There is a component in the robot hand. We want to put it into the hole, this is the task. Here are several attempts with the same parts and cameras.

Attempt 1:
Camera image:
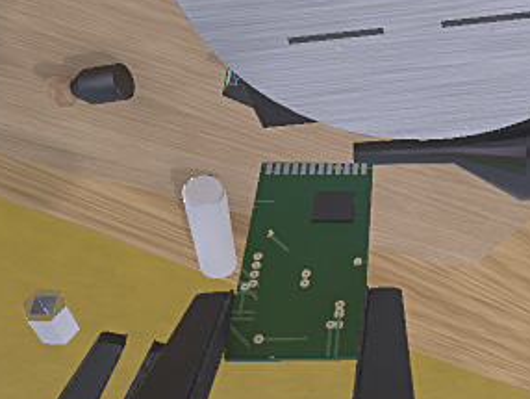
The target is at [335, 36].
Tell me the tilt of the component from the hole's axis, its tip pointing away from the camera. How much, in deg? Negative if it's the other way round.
4.7
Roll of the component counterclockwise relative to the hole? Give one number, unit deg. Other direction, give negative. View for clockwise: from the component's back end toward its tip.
-7.9
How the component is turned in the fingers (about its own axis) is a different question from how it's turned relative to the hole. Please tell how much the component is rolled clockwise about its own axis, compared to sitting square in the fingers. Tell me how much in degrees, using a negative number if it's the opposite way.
2.0
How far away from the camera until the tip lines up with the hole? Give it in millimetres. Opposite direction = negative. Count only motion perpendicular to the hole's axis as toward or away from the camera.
-0.6
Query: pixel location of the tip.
[318, 164]
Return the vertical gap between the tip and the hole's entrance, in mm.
44.6

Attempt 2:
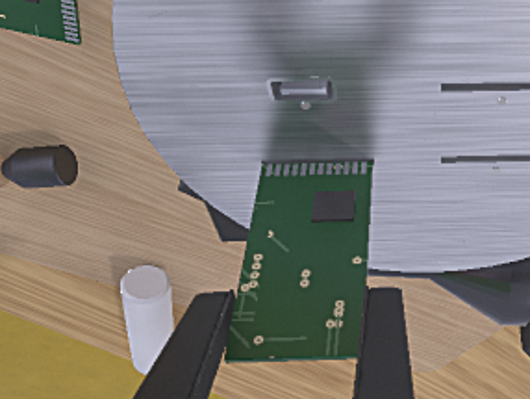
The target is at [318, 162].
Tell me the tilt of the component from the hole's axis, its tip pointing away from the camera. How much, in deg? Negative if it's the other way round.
0.0
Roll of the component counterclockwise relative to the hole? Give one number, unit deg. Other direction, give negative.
0.0
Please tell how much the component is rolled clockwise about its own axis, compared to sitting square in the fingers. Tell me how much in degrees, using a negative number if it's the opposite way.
0.0
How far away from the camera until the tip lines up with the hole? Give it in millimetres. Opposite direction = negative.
0.0
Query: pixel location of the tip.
[318, 164]
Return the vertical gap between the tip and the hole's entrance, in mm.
0.6

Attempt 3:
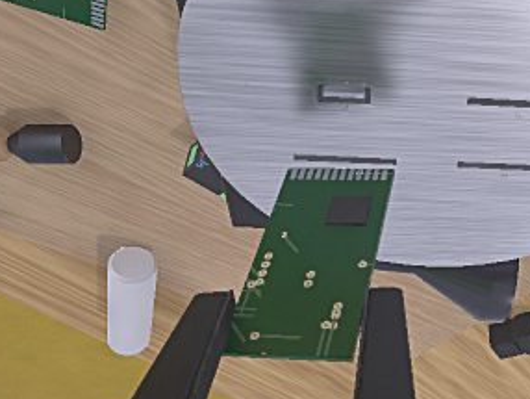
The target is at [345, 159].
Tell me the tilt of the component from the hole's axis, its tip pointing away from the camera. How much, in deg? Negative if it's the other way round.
1.3
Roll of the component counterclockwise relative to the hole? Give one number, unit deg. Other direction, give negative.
10.8
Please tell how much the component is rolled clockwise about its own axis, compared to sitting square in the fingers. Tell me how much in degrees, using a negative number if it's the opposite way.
-5.1
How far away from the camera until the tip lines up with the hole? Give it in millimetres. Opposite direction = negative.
8.6
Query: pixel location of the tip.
[341, 170]
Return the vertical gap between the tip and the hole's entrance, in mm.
11.7

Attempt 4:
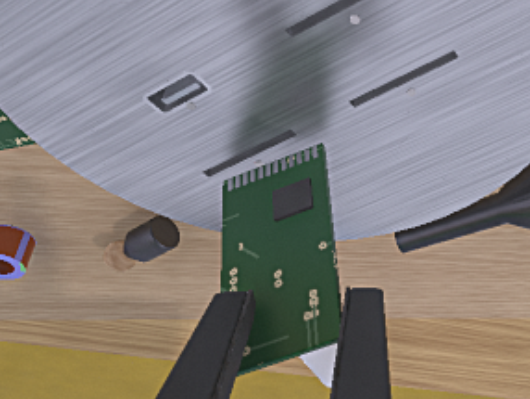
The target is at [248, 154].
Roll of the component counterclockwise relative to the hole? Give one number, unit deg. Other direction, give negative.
-9.0
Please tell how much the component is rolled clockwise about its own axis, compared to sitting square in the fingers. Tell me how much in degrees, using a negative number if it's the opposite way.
-18.8
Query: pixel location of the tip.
[273, 163]
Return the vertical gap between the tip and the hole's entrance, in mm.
3.4

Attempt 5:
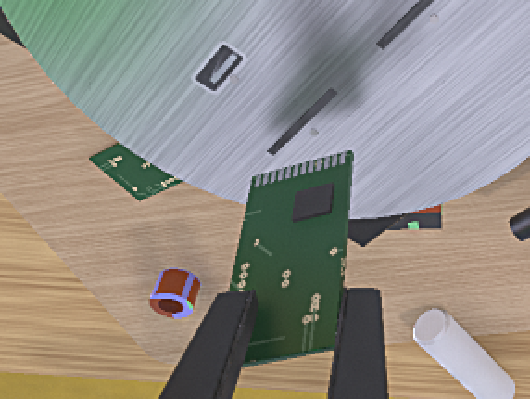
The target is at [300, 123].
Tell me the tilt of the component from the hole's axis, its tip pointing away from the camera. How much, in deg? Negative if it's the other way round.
-4.4
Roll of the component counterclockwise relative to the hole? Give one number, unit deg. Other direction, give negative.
-27.1
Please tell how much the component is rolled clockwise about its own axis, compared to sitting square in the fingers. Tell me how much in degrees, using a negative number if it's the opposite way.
-18.7
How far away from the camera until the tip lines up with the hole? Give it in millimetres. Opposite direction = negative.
-4.8
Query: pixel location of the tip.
[302, 164]
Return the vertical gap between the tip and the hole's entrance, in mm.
9.0

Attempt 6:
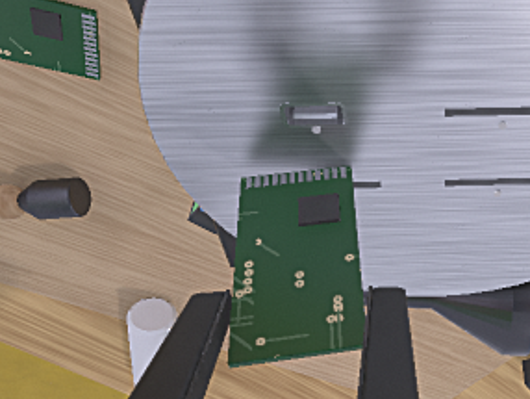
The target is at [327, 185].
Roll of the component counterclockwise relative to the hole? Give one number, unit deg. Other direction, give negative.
0.0
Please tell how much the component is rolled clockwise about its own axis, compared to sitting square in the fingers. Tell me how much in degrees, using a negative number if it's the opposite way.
0.0
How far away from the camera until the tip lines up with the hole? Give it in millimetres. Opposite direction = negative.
4.4
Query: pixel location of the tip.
[297, 173]
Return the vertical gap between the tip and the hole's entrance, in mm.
1.8
